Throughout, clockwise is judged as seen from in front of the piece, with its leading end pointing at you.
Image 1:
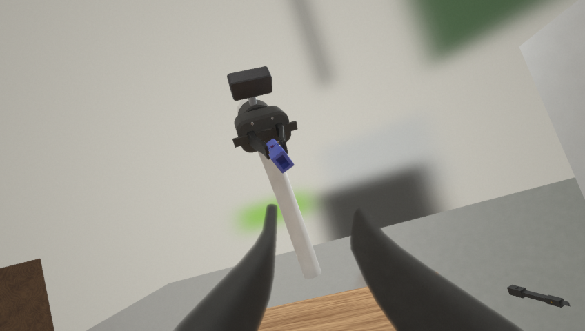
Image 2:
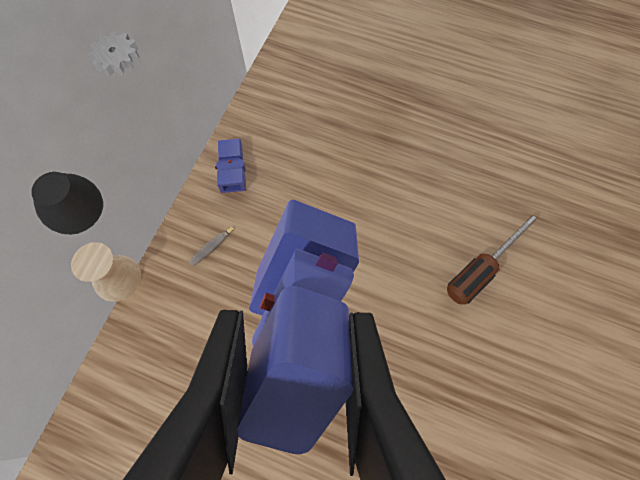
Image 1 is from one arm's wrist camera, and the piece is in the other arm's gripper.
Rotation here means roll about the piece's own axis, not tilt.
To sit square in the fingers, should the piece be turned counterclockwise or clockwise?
clockwise
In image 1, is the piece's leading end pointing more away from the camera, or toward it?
toward
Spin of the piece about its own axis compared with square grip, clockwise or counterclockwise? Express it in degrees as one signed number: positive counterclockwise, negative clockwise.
+22
